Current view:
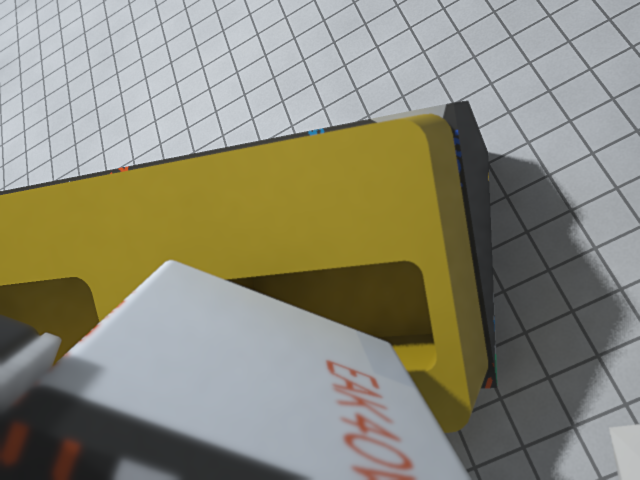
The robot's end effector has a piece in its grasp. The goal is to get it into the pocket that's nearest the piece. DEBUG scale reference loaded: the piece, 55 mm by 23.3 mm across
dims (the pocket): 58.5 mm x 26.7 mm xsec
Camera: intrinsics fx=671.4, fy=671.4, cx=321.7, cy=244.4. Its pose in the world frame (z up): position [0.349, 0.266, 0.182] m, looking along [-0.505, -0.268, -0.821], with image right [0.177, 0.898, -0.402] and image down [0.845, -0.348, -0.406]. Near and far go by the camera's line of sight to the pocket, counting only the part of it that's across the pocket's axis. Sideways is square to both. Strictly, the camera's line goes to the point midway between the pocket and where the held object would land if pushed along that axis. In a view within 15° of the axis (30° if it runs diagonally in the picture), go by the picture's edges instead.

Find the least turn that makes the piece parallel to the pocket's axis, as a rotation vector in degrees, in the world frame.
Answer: [20, -4, -15]

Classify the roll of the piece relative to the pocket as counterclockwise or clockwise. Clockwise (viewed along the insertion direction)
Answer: clockwise

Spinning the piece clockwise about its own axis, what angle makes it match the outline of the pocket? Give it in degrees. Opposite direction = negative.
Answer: -32.6

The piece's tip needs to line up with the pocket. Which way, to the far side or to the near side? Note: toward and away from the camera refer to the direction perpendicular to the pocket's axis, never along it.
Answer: near side

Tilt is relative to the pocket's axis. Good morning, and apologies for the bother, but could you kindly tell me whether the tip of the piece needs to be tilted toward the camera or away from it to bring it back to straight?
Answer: Toward

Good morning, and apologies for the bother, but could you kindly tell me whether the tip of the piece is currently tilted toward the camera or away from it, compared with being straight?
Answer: Away

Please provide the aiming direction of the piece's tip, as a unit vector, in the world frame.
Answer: [-0.62, -0.28, -0.73]

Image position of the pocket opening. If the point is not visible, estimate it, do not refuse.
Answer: (312, 324)

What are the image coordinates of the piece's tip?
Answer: (263, 349)

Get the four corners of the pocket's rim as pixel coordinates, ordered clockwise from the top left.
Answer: (200, 282), (420, 258), (439, 371), (221, 379)

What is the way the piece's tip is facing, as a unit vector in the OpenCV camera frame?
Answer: [-0.06, -0.13, 0.99]

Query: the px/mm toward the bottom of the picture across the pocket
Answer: 4.1

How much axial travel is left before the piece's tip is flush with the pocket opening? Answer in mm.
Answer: 17.0 mm

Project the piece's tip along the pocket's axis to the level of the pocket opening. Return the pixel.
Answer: (294, 325)
